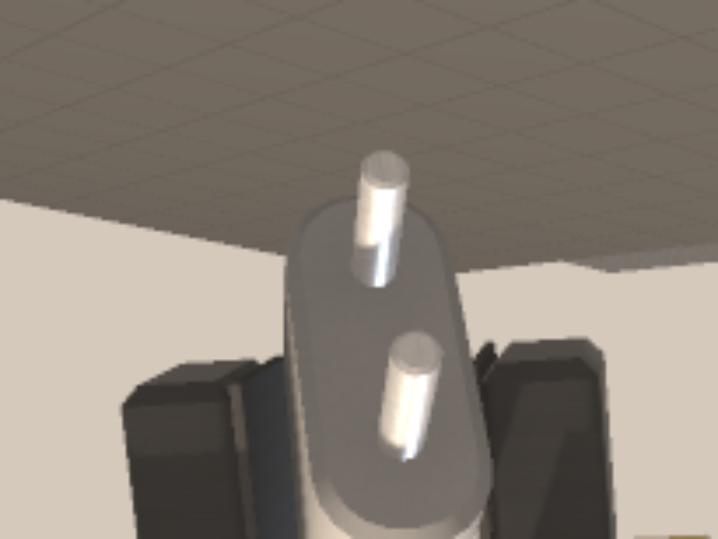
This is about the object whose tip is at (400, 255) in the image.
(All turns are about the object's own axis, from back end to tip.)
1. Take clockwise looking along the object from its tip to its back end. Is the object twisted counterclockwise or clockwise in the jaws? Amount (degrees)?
10° counterclockwise

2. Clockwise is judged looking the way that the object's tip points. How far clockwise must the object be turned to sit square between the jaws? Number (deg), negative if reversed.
-10

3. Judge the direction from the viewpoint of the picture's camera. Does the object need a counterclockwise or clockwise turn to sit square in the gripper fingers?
Clockwise

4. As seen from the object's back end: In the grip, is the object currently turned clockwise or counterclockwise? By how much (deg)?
10° clockwise

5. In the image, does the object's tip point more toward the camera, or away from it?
Toward
